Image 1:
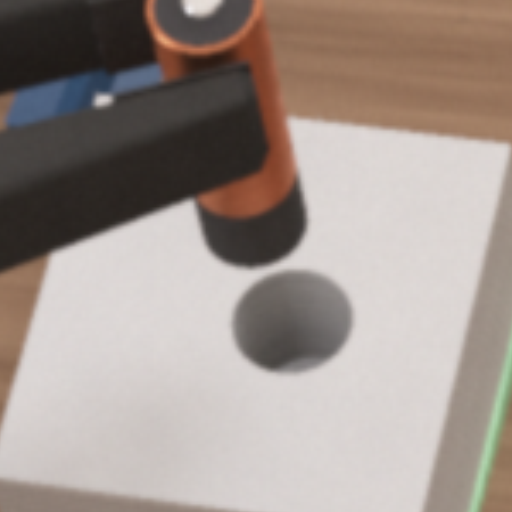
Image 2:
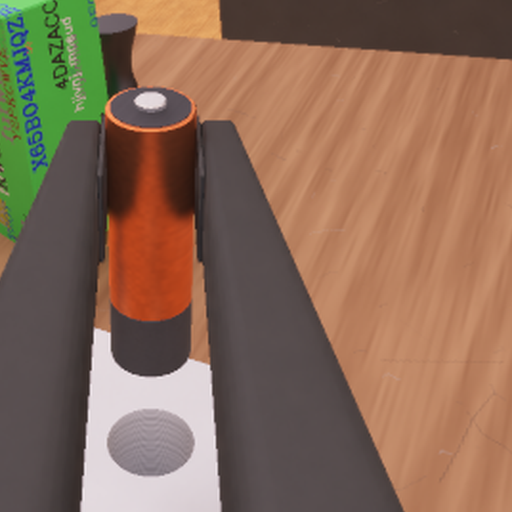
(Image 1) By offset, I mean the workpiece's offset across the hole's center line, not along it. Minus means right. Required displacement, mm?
-2 mm
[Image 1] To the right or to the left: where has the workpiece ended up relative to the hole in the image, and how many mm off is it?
To the left, 2 mm
